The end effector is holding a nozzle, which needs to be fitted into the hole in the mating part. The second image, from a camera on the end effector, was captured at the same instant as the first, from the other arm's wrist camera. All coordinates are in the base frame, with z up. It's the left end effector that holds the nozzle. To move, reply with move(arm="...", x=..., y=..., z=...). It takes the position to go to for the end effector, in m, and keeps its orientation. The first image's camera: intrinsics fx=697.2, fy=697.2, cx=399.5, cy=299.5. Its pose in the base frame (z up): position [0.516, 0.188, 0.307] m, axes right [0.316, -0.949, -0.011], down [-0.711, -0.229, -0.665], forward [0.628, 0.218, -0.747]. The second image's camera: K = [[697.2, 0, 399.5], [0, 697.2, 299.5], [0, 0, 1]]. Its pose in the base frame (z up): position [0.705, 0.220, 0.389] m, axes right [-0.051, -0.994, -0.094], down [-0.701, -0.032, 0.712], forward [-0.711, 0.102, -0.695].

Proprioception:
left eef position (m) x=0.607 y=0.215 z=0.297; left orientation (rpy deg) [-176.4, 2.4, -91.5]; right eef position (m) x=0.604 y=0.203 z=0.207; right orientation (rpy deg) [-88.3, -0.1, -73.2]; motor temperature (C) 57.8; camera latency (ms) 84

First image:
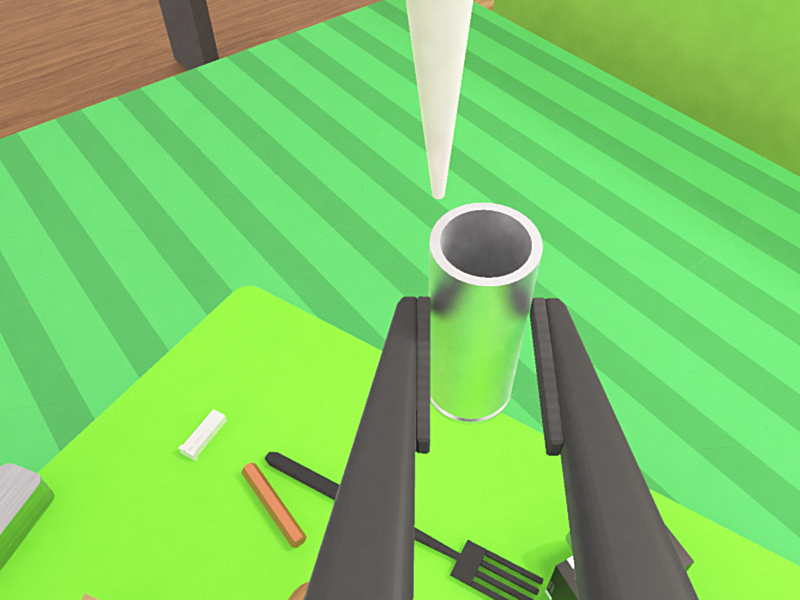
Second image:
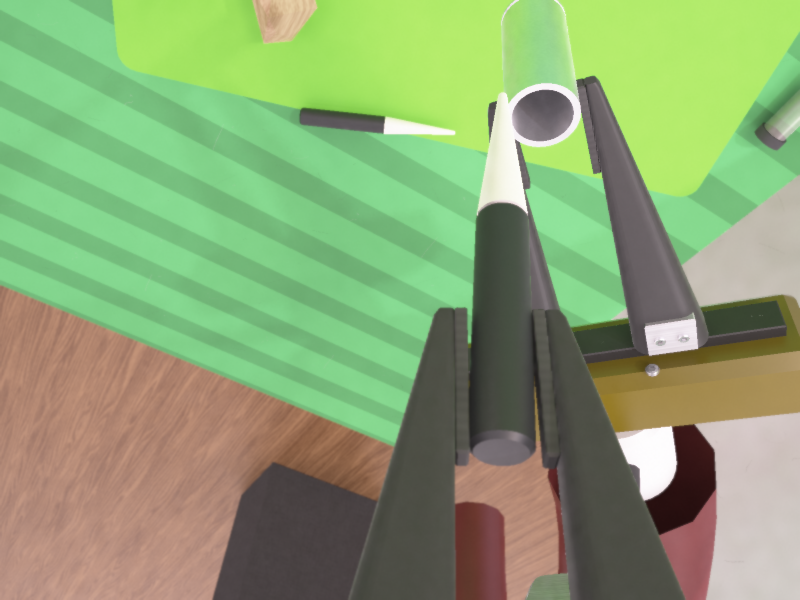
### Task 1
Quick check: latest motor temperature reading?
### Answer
57.8 C

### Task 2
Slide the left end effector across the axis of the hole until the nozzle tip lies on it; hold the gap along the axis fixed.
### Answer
move(arm="left", x=0.600, y=0.204, z=0.296)

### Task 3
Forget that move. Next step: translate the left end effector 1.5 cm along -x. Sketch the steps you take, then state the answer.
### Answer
Now at x=0.607 y=0.215 z=0.297
Move by x=-0.015 y=0.000 z=0.000
x: 0.607 - 0.015 = 0.592
y: 0.215 + 0.000 = 0.215
z: 0.297 + 0.000 = 0.297
Answer: move(arm="left", x=0.592, y=0.215, z=0.297)
